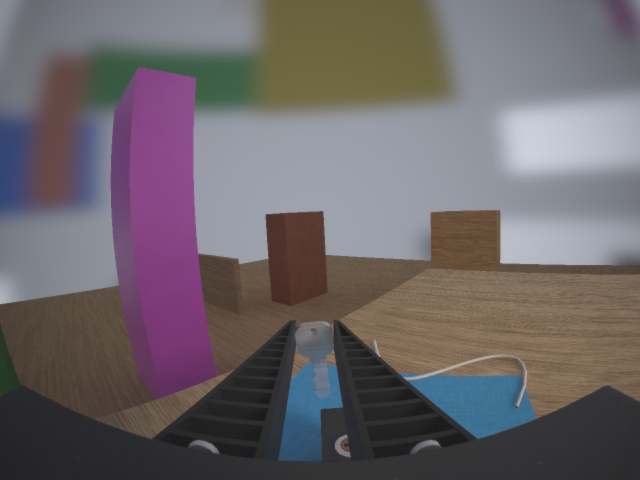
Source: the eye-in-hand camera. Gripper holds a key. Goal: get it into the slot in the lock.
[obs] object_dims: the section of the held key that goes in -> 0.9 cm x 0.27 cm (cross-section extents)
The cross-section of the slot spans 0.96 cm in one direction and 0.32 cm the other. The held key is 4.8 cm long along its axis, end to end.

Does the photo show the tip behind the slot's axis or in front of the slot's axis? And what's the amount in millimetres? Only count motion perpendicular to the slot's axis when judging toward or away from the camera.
4.8 mm in front

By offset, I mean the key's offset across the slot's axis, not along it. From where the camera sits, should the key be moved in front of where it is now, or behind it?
behind

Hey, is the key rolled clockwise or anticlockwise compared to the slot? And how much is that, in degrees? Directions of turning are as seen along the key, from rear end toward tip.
0 deg

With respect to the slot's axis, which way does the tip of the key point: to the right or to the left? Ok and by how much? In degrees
3 deg right

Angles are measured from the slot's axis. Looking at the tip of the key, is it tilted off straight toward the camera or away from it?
Away

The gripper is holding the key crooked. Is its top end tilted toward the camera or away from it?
toward

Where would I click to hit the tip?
(322, 396)

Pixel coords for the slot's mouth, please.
(351, 444)

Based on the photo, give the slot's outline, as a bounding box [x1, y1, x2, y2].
[344, 442, 359, 446]

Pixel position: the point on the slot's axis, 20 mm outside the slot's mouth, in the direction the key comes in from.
(351, 423)

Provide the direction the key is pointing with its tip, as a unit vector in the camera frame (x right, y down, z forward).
[0.11, 0.98, 0.13]

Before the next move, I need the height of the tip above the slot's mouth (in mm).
46.7

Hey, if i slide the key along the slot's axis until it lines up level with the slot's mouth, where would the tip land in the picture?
(325, 450)

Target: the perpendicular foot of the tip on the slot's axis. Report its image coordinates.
(351, 390)
